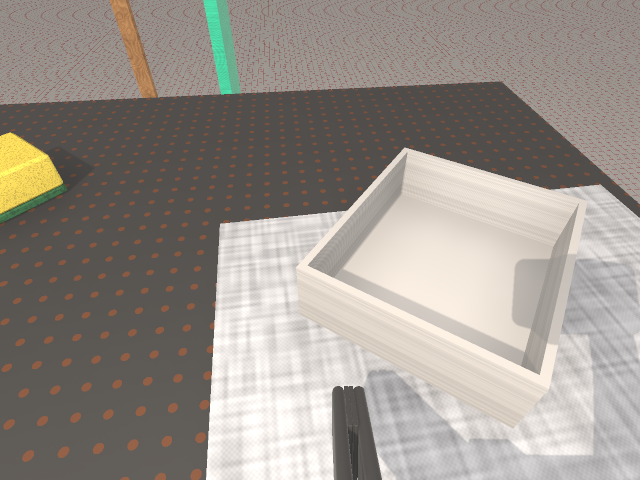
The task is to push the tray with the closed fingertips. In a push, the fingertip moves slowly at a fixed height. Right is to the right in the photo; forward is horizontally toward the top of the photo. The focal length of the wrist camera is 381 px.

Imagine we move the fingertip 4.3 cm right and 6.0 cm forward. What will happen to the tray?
It slides along with almost no turn.
